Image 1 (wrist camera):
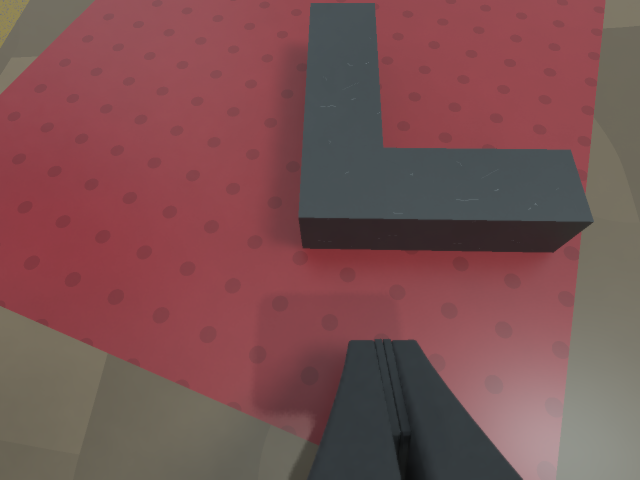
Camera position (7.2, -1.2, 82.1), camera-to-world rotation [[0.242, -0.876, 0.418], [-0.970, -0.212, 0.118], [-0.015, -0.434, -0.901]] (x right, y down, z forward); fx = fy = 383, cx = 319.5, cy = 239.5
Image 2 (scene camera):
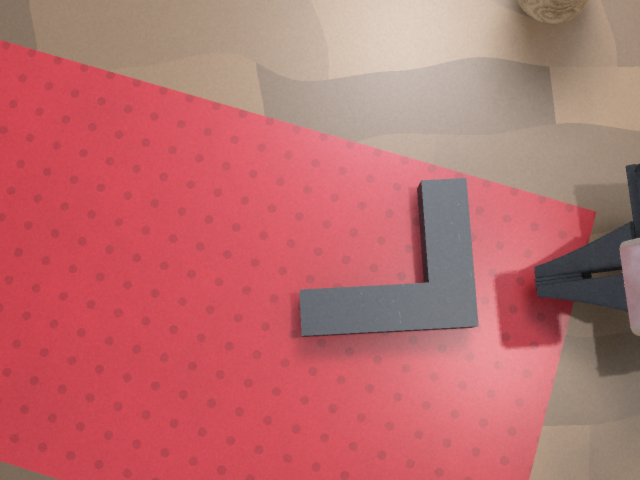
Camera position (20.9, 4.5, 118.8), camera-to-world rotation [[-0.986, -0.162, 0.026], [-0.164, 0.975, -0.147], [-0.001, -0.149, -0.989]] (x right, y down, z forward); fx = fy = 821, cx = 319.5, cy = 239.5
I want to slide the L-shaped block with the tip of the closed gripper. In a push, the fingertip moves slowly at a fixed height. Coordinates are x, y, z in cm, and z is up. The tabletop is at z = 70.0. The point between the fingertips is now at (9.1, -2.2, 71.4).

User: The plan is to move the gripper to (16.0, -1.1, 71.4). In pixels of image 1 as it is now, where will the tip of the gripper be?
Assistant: (381, 153)

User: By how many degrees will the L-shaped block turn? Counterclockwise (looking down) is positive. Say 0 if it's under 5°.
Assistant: 0
